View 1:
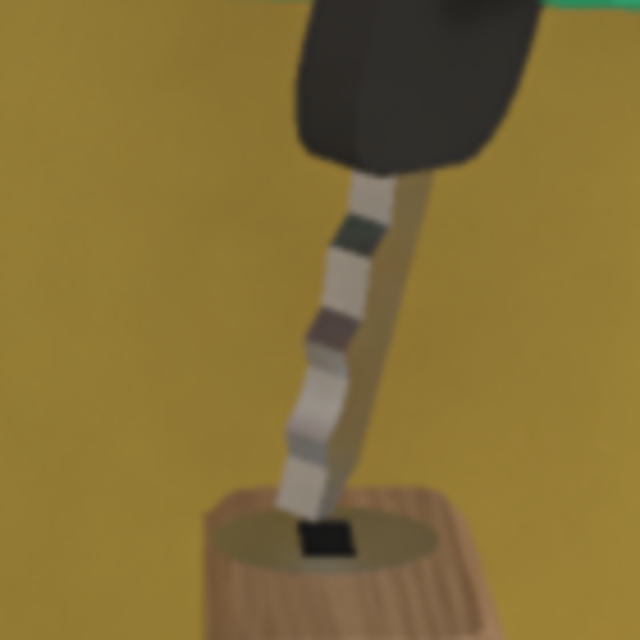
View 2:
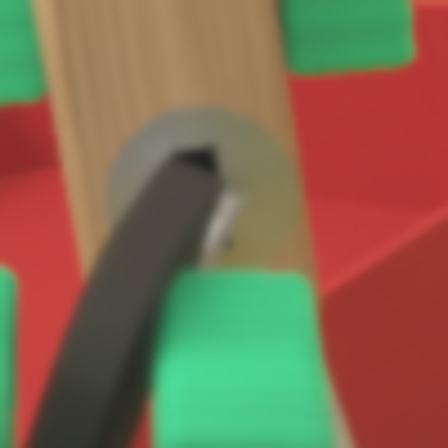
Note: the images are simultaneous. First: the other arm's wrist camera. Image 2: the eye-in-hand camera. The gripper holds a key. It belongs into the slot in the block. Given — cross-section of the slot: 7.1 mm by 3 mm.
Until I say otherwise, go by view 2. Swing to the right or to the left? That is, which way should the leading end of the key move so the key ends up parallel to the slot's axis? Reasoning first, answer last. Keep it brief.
Leading end at (221, 204)
30 mm back along its center line: (108, 379)
If it were straight, that would be at (235, 364)
The difference has a component of 127.9 px to the left
At about 17.85 px/mm, that's 127.9 / 17.85 = 7.2 mm
Its back end leans asin(7.2 / 30) = 14° that way, so its leading end points to the right
Final answer: left

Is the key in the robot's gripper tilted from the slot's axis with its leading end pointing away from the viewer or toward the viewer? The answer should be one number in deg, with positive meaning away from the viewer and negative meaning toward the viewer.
-1

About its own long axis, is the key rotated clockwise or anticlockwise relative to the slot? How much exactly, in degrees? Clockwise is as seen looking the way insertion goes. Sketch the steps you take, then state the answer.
Across its leading end, its midline runs from (203, 196) to (239, 211)
Matched to the slot, that would run from (202, 205) to (240, 202)
So it's rolled about 28° clockwise
Final answer: 28 degrees clockwise

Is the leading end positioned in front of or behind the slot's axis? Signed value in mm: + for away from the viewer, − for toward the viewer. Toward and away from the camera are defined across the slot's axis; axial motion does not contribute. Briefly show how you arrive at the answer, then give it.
View 2: leading end at (221, 204), slot at (201, 199)
View 1: leading end at (303, 511), slot at (326, 539)
Let g be the gap along the axis, d the offset away from view 2's camera, and s the offset to the right in view 2
s ≈ 1.3 mm
In view 2 it looks 0.4 mm out along the axis: 0.3 g + 0.95 d - 0.01 s = 0.4
In view 1 it looks 1.5 mm out along the axis: 0.95 g + 0.3 d + 0.01 s = 1.5
Solving: g = 1.6 mm, d = -0.1 mm
Final answer: -0.1

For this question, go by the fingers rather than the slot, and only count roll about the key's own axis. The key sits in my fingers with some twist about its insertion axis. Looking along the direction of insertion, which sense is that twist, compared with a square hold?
Clockwise

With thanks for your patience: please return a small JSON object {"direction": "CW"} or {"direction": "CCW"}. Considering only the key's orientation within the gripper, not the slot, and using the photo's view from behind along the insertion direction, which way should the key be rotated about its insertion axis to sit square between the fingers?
{"direction": "CCW"}
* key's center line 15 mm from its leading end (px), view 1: (371, 247)
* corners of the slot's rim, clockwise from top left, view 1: (295, 520), (349, 520), (357, 559), (302, 559)
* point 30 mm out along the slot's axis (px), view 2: (212, 357)
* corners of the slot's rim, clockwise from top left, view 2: (169, 151), (215, 144), (232, 247), (187, 254)
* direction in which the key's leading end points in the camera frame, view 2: [0.25, -0.38, 0.89]
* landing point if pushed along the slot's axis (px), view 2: (220, 196)
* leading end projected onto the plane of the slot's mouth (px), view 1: (302, 539)

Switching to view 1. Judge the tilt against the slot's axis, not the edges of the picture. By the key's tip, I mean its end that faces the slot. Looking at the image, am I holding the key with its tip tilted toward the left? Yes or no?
Yes

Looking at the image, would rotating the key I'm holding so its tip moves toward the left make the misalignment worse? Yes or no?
Yes

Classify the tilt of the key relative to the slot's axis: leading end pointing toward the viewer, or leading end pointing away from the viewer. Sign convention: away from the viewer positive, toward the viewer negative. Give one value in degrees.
-1
